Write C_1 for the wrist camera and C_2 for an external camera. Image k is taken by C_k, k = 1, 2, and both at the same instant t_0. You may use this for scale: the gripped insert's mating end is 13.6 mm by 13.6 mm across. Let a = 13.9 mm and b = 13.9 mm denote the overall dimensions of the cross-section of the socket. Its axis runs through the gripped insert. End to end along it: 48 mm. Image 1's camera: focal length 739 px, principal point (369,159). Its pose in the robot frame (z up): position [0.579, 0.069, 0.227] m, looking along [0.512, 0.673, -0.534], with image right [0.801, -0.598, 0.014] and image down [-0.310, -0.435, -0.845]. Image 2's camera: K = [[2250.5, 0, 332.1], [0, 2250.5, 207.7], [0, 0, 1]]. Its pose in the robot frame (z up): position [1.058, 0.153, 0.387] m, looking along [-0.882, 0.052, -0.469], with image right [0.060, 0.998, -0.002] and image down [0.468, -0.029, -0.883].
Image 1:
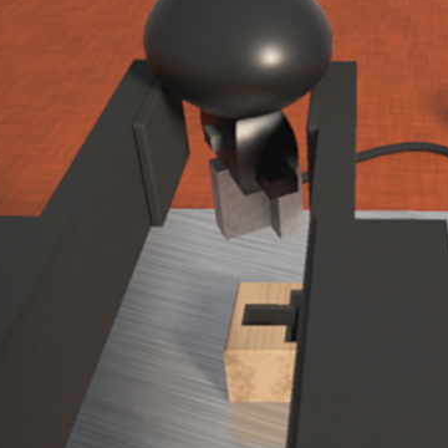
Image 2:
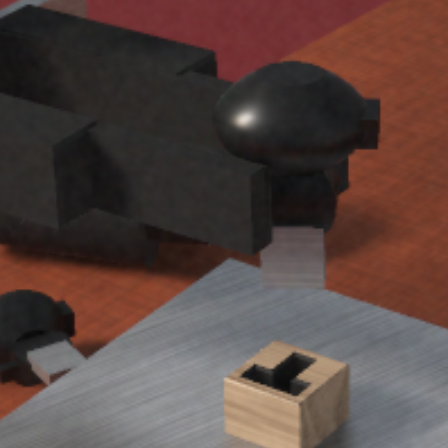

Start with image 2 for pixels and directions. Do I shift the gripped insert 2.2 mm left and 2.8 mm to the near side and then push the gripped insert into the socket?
No. Turn the gripped insert 29 deg clockwise, as seen from its rear end. Then make that move, and push it straight in.
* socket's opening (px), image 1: (280,314)
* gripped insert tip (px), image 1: (255,223)
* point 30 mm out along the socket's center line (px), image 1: (272,194)
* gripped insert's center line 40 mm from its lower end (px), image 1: (237,23)
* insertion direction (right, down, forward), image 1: [-0.01, 0.85, 0.53]
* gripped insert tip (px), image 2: (295,274)
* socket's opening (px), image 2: (286,370)
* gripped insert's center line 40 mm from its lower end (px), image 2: (291,108)
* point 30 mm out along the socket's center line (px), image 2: (285,253)
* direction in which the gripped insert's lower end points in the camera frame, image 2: [0.02, 0.89, 0.46]
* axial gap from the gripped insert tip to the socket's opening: 23.2 mm
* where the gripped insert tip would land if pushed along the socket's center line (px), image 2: (296,364)
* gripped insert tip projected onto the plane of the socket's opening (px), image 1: (263,313)
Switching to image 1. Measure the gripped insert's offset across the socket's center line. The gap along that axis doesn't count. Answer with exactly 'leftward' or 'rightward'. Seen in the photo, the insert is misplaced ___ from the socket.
leftward
